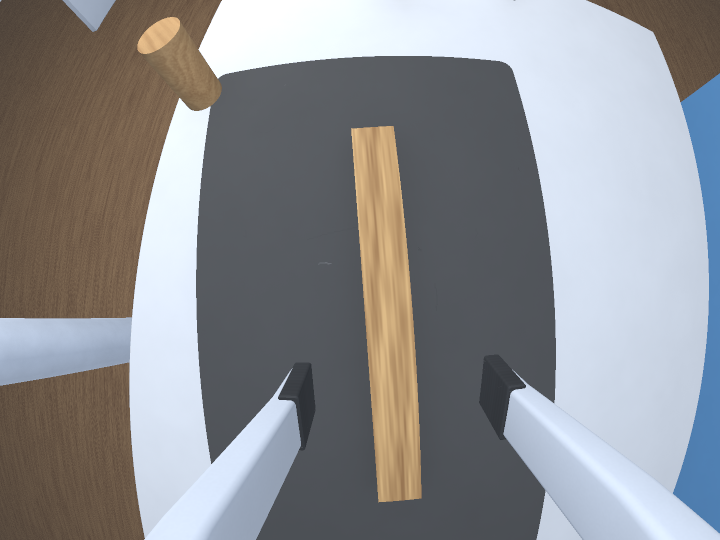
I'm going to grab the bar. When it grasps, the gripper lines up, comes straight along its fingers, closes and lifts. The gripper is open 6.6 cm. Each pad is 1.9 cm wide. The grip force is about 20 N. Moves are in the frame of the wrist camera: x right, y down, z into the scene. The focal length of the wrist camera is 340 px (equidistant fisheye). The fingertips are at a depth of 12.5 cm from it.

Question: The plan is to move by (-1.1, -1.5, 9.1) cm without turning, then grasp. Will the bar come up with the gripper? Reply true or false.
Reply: true
